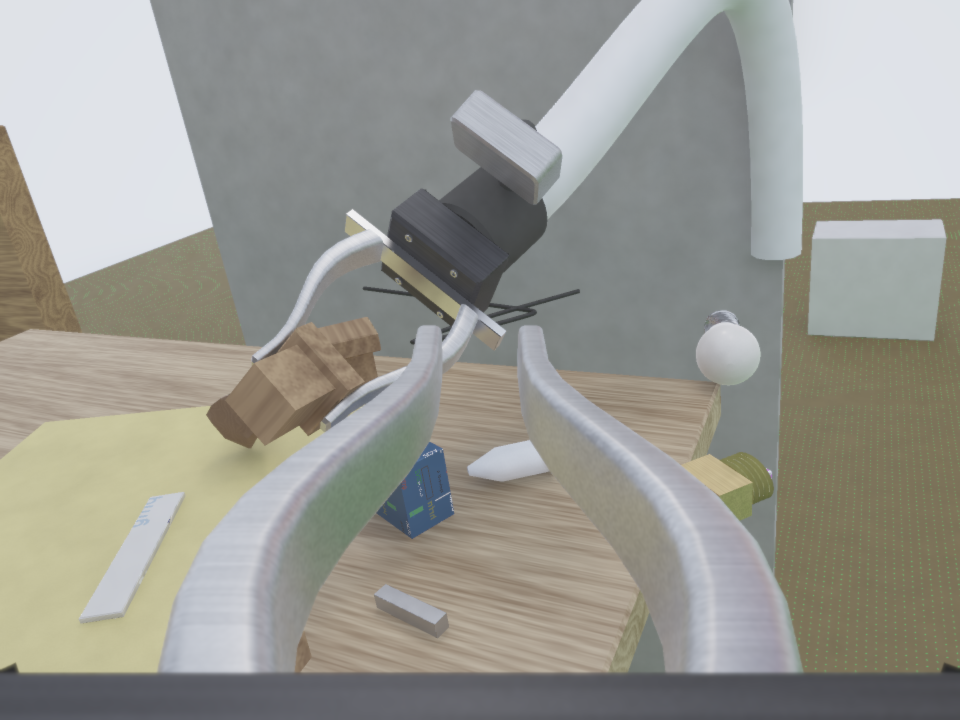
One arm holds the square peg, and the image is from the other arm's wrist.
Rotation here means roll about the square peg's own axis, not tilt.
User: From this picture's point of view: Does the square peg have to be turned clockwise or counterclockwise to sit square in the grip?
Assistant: Counterclockwise
